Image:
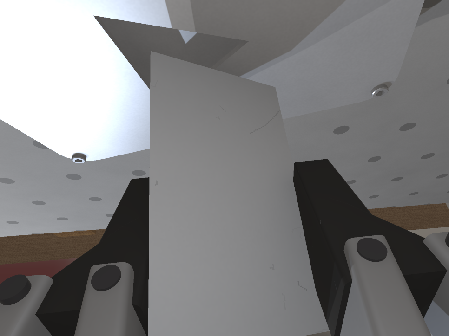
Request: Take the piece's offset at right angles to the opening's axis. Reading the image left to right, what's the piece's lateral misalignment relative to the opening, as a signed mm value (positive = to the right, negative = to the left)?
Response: +9.3 mm

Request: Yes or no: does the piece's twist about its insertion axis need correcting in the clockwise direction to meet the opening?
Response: No

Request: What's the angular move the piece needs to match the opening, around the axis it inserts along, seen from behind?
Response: 12.0 degrees counterclockwise

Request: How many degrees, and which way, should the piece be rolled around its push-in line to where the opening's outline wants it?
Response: 12.0° counterclockwise.

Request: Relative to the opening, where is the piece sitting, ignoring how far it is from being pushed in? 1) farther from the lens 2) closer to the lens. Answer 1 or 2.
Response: 1

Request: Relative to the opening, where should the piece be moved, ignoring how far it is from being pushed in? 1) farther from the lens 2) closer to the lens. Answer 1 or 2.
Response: 2

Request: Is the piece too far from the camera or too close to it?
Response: Too far from the camera, by 5.9 mm.
